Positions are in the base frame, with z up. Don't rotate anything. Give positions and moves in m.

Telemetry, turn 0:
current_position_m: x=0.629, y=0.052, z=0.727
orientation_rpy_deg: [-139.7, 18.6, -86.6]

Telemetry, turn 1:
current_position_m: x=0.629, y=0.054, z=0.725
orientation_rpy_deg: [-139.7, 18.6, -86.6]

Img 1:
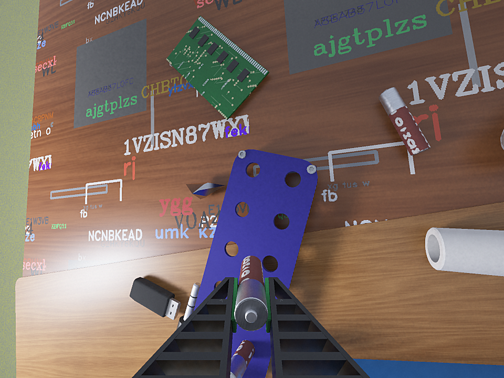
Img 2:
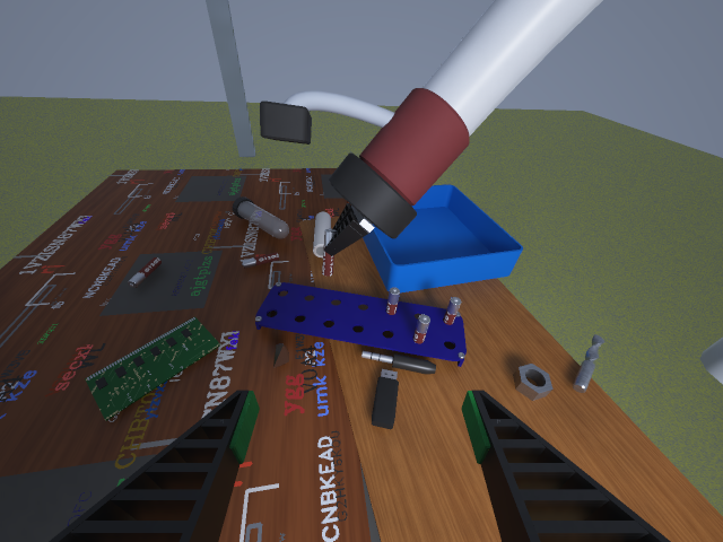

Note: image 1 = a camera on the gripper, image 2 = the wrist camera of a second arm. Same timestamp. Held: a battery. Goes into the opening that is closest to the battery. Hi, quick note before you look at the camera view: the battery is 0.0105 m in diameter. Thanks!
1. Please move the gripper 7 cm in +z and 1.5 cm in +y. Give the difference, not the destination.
x=0.000, y=0.015, z=0.070
